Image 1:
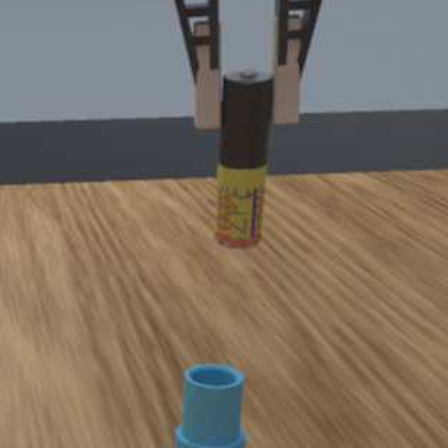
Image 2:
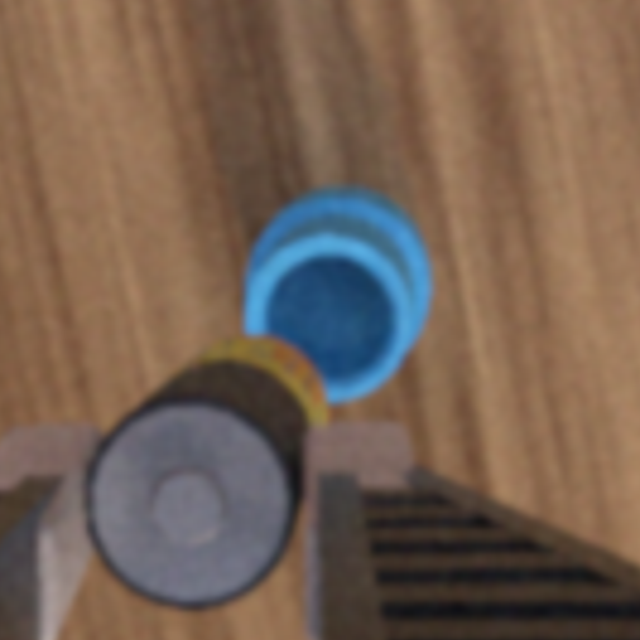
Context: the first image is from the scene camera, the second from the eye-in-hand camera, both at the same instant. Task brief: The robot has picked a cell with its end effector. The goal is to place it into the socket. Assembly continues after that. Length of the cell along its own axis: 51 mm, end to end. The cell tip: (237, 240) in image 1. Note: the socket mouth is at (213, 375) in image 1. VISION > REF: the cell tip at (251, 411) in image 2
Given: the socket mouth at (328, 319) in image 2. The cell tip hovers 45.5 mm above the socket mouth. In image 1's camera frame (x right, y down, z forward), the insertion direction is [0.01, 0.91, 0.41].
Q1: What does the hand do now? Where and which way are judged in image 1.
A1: Tilt the cell's back end 6° farther from the camera, pivoting on its tip. Shift the cell 4.6 mm left and 1.0 mm closer to the camera. Then guide it straight in.
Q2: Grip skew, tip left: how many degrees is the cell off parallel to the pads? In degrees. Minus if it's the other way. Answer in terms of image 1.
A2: 3
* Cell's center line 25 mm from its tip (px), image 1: (242, 161)
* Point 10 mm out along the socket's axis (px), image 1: (215, 347)
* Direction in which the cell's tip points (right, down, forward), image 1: [0.03, 0.87, 0.49]
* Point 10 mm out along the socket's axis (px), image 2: (323, 335)
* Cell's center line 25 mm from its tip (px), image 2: (225, 450)
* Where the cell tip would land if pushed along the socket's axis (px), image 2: (287, 324)
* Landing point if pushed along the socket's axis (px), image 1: (228, 375)
